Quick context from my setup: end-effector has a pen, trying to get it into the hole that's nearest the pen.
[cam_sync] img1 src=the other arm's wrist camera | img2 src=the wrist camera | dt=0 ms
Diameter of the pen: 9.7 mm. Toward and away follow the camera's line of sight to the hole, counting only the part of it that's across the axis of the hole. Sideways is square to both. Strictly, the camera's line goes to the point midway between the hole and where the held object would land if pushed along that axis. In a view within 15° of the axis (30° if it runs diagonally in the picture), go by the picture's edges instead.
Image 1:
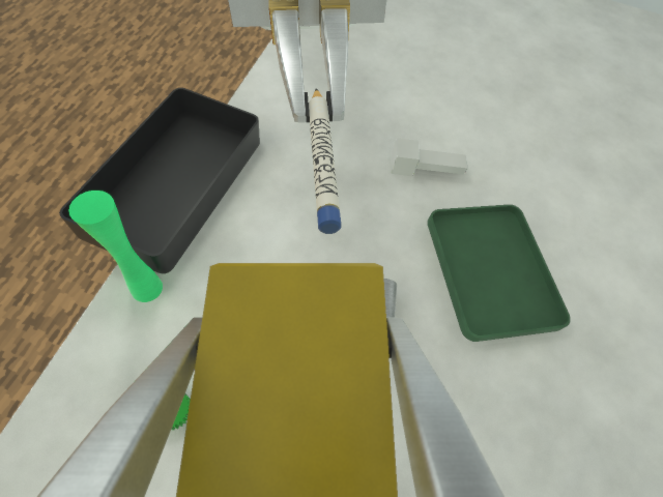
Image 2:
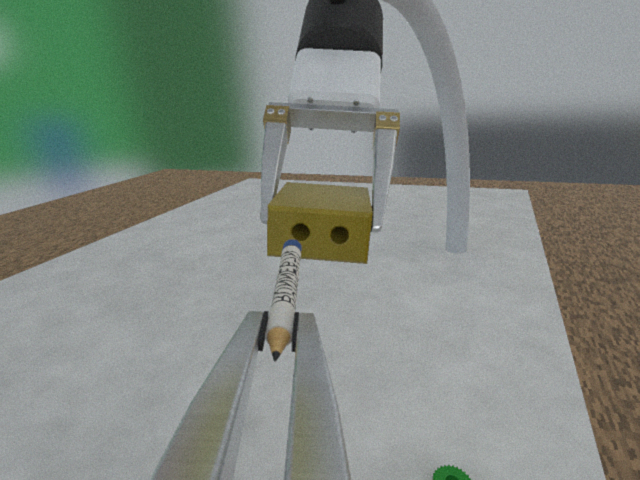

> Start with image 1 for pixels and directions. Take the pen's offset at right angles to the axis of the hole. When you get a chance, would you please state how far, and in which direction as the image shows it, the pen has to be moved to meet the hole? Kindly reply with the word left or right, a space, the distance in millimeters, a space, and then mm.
left 2 mm

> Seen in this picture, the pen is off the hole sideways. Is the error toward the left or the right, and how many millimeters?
Toward the right, 2 mm

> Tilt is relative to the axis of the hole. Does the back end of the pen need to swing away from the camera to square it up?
No

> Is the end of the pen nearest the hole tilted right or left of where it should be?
right

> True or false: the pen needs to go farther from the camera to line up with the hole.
False

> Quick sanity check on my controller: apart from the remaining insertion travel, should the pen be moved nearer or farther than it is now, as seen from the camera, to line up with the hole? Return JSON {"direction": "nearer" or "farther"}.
{"direction": "nearer"}
